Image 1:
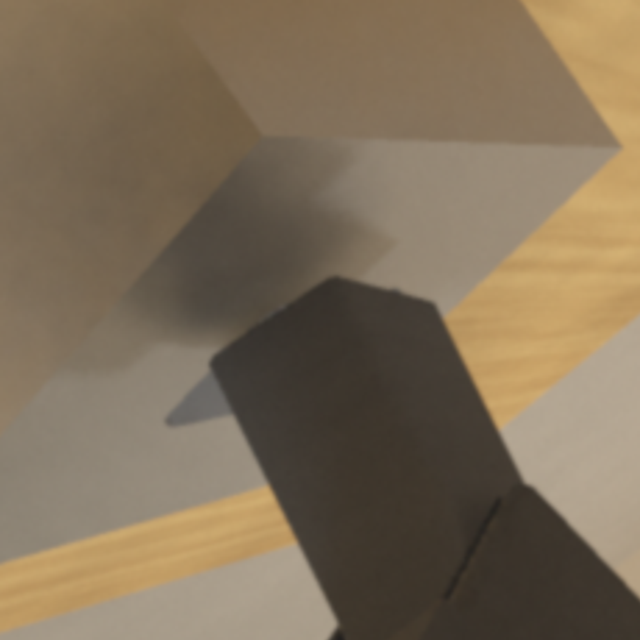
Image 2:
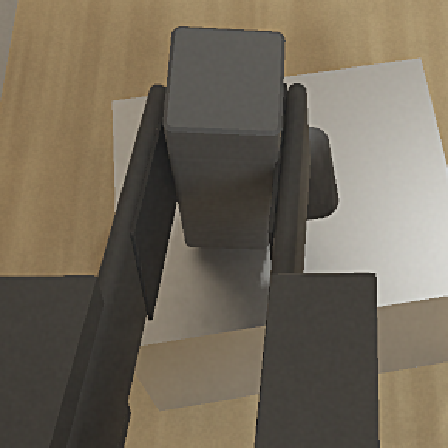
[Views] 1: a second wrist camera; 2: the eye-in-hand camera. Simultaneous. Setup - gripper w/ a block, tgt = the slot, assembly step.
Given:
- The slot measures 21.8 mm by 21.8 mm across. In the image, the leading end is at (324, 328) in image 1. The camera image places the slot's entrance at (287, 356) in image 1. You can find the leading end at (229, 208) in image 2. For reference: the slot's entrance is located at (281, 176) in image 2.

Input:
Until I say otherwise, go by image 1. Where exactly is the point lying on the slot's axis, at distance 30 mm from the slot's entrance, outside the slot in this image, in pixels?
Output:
(466, 593)
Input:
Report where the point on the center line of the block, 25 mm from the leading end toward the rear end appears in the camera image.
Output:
(441, 562)
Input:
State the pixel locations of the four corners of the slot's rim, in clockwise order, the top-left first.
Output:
(274, 302), (416, 285), (298, 400), (149, 433)
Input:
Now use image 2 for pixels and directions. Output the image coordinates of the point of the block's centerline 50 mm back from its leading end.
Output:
(226, 113)
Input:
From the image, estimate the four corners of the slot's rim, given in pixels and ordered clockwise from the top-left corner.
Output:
(224, 138), (326, 124), (341, 215), (234, 231)
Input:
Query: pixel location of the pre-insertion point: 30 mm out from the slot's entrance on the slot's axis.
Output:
(269, 98)
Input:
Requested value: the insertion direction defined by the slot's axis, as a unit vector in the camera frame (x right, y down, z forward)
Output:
[-0.01, 0.56, 0.83]
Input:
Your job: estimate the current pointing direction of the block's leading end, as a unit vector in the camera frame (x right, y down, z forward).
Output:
[-0.12, 0.42, 0.90]
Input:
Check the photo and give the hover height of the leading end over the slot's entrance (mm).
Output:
3.4 mm
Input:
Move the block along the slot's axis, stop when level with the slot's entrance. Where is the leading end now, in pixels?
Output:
(231, 216)
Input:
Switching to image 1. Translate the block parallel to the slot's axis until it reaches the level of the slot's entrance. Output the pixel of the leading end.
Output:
(302, 298)
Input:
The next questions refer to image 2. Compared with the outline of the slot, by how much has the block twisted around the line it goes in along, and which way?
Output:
Clockwise, 9.2°.
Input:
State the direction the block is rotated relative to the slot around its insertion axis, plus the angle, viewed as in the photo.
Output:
clockwise, 9.2°
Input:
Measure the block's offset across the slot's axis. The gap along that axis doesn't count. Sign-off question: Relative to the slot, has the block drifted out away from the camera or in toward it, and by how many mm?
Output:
In toward the camera, 6.5 mm
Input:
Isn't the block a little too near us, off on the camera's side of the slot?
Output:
Yes
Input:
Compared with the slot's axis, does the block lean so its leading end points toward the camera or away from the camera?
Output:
Away
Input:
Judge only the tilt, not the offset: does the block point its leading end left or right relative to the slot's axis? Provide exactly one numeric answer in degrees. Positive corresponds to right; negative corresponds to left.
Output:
-4.4
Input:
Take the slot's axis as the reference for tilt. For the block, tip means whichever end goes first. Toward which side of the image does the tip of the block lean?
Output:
Left
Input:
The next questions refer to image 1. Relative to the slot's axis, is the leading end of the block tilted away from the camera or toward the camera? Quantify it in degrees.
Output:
Away, 5.0°
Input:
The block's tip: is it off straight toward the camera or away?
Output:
Away, by 5.0°.
